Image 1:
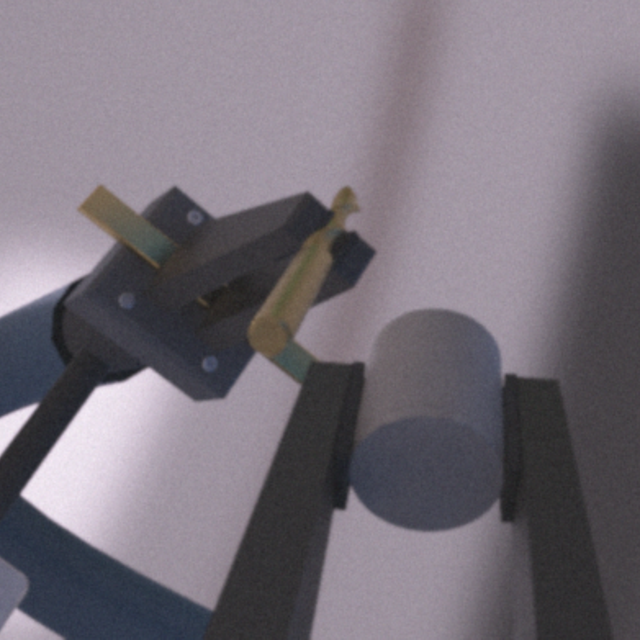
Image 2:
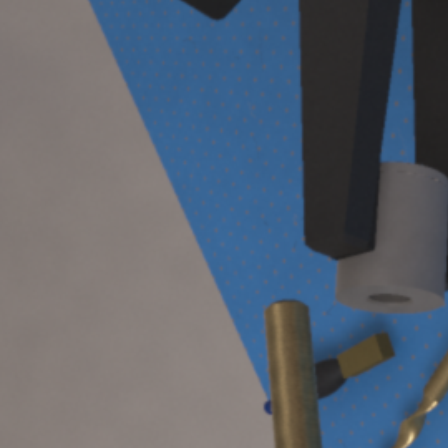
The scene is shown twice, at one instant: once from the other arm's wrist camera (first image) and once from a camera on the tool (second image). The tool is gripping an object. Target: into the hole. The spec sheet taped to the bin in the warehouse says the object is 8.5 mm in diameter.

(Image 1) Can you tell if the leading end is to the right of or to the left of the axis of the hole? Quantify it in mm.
31 mm left

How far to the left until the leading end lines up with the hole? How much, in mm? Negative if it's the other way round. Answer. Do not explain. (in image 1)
-31
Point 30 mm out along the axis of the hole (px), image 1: [443, 270]

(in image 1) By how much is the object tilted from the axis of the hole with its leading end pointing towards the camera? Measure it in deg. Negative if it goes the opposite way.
11

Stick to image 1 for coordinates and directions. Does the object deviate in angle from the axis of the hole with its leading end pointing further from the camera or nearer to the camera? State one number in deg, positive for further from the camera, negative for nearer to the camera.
-11
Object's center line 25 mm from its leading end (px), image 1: [298, 287]
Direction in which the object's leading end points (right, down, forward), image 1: [-0.04, 0.23, -0.97]
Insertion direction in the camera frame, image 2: [0.07, -0.98, 0.16]
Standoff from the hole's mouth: 9 mm
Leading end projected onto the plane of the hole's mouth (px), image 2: [289, 259]
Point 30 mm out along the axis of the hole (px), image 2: [381, 438]
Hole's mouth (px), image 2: [389, 300]
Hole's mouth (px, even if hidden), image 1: [435, 362]
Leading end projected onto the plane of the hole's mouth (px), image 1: [257, 369]

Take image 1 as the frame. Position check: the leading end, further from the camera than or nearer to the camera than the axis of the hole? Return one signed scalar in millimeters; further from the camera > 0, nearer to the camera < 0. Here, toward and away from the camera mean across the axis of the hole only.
9
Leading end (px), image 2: [286, 306]
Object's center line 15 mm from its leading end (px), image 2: [292, 382]
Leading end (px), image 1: [269, 338]

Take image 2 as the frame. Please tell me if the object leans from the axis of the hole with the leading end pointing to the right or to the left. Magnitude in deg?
9° left
